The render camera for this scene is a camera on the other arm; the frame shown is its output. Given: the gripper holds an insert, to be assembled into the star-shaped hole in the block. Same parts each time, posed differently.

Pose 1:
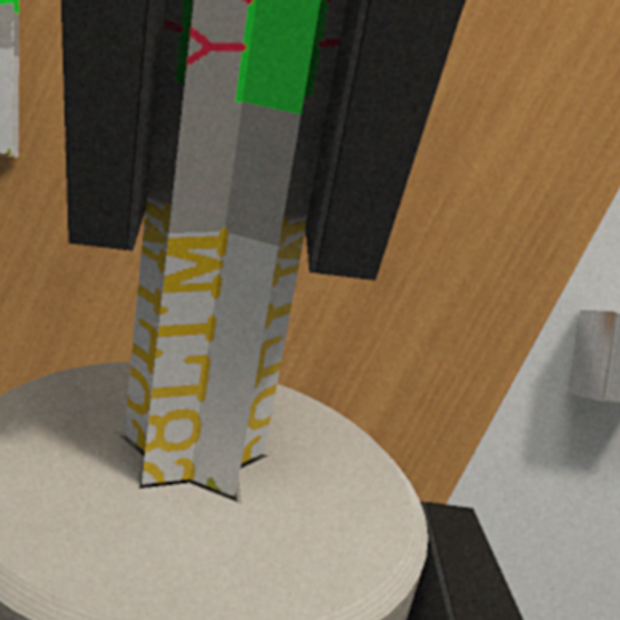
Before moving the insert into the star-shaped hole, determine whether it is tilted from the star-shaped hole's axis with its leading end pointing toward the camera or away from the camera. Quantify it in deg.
0.0°
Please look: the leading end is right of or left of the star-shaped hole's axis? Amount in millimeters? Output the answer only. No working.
0.0 mm
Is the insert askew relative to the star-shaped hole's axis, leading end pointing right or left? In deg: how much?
0.0°
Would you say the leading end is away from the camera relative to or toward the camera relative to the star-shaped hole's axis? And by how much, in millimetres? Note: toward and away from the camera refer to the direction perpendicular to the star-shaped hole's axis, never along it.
0.0 mm

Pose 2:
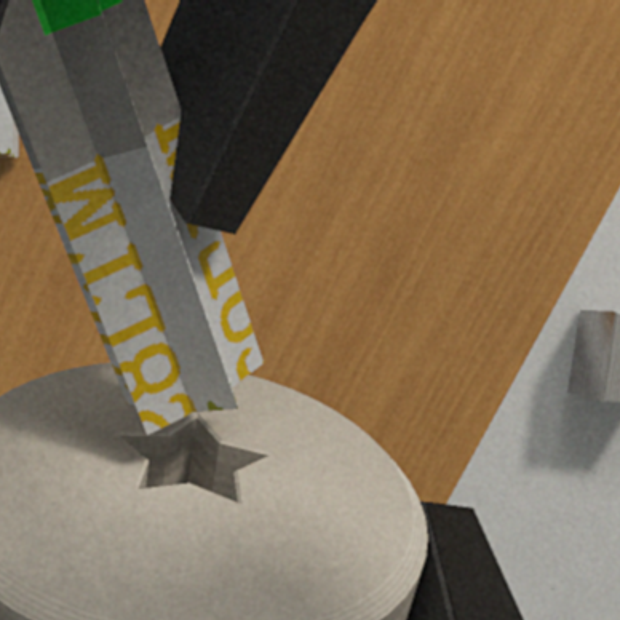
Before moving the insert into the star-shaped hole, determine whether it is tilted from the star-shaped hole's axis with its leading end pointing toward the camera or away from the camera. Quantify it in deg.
Toward, 2.5°
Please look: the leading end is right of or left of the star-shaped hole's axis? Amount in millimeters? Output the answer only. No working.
Left, 0.9 mm
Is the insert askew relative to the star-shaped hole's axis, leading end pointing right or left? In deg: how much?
Right, 25.2°
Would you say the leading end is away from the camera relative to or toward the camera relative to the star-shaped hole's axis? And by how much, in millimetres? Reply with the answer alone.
Away, 2.3 mm

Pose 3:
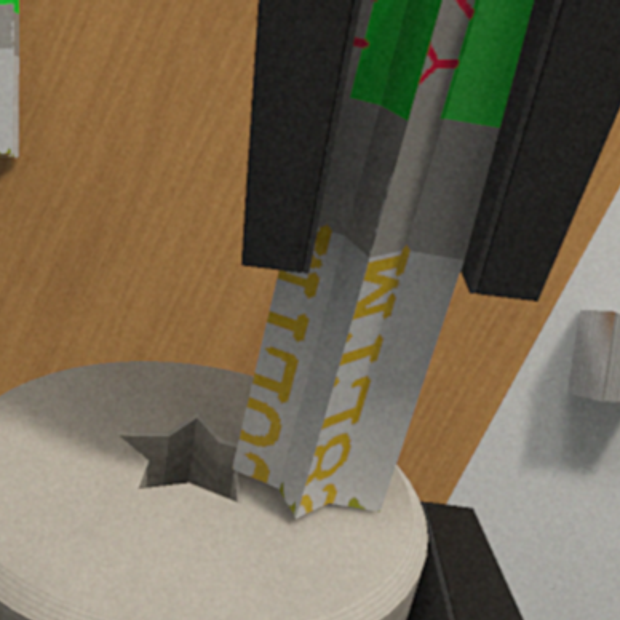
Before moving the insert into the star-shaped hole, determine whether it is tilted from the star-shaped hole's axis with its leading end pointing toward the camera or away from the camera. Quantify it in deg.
Toward, 2.6°
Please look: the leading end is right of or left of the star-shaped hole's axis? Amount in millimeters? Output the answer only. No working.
Right, 14.6 mm
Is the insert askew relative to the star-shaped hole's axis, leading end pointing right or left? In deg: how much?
Left, 3.2°
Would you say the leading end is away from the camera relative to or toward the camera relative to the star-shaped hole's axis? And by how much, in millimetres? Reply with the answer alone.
Toward, 1.6 mm

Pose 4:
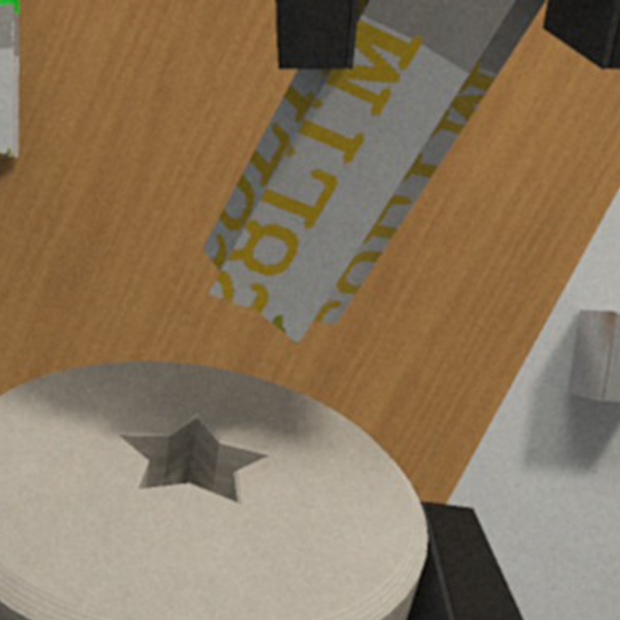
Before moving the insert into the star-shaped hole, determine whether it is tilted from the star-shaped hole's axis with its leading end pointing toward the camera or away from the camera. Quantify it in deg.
Away, 0.8°
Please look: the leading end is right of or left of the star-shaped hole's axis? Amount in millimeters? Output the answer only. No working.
Right, 5.7 mm
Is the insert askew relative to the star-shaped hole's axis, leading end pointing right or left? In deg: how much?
Left, 19.6°
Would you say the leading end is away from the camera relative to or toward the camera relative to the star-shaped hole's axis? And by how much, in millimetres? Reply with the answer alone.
Away, 2.6 mm

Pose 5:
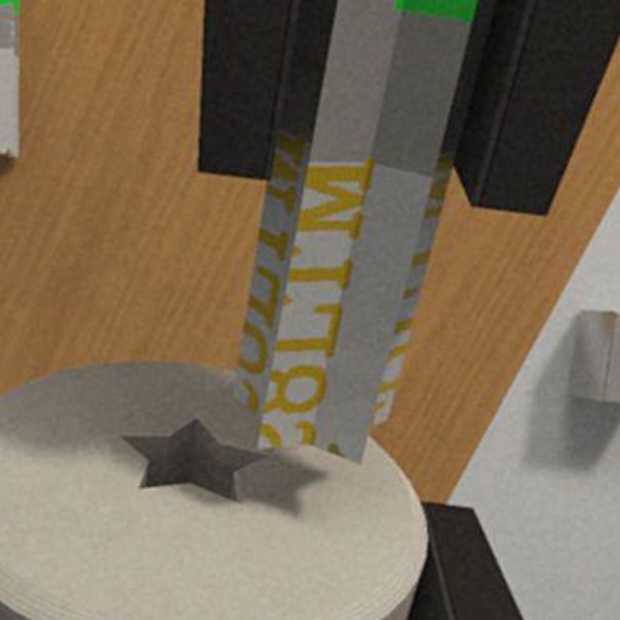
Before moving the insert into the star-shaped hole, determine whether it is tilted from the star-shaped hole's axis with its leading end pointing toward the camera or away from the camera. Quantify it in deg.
0.0°
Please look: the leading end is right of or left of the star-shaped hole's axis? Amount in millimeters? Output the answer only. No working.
Right, 13.0 mm
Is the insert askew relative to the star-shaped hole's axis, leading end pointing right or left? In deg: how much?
0.0°
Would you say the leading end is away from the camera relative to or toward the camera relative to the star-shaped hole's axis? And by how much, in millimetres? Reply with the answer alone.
Toward, 4.5 mm

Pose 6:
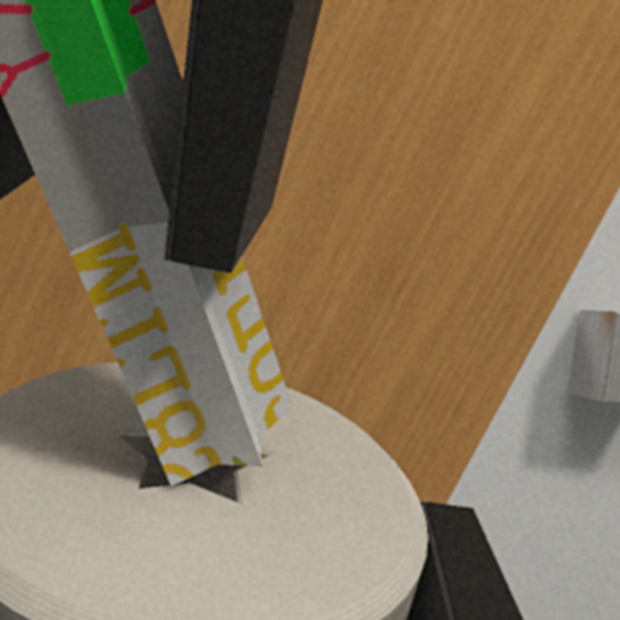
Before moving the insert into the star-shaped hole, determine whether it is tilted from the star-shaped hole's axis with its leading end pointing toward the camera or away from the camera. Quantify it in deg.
Away, 4.6°
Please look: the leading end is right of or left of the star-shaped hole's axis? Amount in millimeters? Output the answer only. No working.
Right, 3.2 mm
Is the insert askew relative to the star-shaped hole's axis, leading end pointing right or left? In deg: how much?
Right, 24.9°
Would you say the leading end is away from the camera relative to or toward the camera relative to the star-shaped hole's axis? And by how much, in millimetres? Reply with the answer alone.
Toward, 0.7 mm

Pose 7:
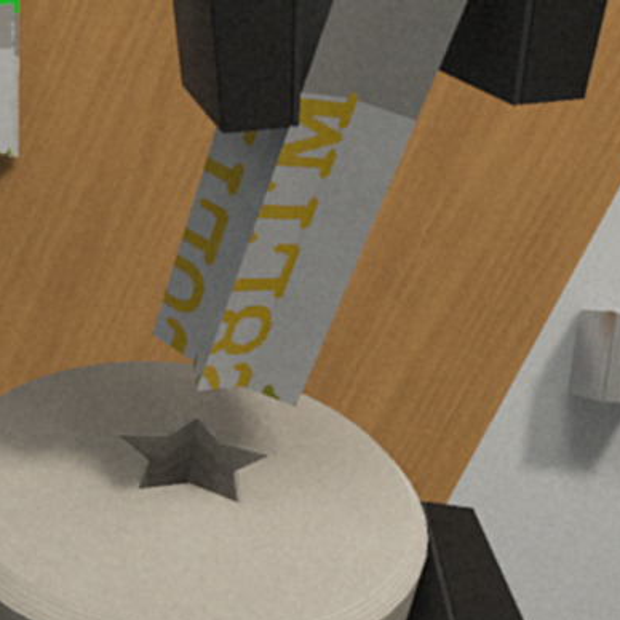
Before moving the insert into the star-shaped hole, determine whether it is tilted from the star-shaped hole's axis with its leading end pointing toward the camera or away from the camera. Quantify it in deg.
Away, 0.3°
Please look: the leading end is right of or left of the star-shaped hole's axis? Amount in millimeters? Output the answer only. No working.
Right, 3.1 mm
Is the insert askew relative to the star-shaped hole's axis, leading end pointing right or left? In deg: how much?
Left, 10.1°
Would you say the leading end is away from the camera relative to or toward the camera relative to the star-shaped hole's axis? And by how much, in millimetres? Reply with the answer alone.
Toward, 5.2 mm

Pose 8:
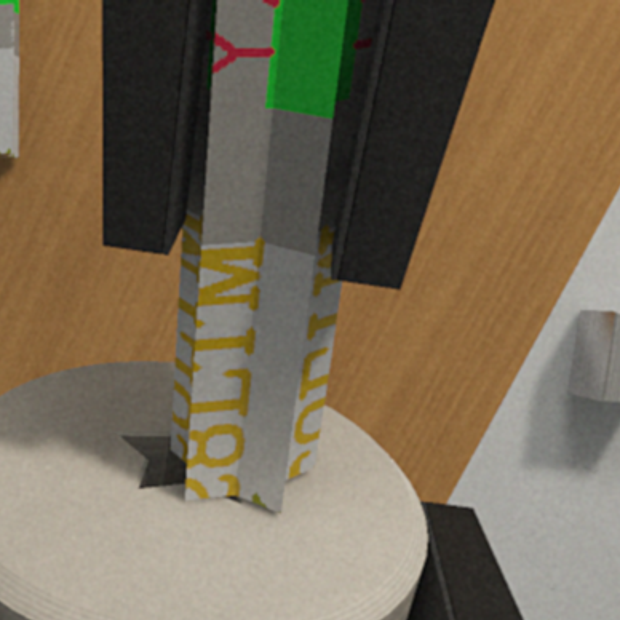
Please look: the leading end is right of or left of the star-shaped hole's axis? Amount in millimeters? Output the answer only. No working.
Right, 6.1 mm
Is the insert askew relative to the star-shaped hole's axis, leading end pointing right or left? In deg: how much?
Right, 3.3°
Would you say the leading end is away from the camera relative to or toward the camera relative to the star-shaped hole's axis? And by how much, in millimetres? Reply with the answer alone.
Toward, 2.6 mm
